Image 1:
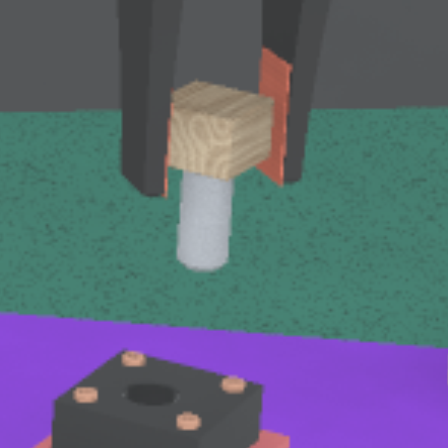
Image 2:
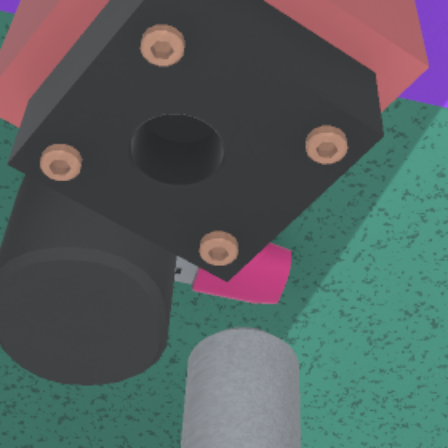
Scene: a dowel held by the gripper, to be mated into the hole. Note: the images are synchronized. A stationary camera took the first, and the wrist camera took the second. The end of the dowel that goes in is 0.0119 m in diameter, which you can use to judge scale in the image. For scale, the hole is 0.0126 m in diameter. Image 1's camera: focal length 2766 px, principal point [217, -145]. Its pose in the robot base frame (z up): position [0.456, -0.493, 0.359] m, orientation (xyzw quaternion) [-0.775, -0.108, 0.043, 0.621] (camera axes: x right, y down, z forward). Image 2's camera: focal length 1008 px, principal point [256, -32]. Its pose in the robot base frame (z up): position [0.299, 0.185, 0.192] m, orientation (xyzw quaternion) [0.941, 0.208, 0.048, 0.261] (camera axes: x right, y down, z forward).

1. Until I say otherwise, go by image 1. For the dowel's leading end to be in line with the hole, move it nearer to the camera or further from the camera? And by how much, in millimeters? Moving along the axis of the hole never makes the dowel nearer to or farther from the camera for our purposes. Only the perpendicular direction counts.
Nearer, 2 mm
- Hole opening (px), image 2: [176, 152]
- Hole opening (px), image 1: [151, 393]
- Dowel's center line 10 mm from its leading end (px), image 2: [241, 438]

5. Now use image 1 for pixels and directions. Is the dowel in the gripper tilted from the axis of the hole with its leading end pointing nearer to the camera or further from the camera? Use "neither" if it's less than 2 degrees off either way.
neither
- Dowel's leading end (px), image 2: [243, 354]
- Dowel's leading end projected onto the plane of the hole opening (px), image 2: [250, 153]
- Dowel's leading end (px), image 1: [201, 264]
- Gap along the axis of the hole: 32 mm
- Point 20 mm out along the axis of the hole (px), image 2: [162, 265]
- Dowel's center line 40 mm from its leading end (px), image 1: [213, 101]
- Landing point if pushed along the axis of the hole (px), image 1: [192, 392]
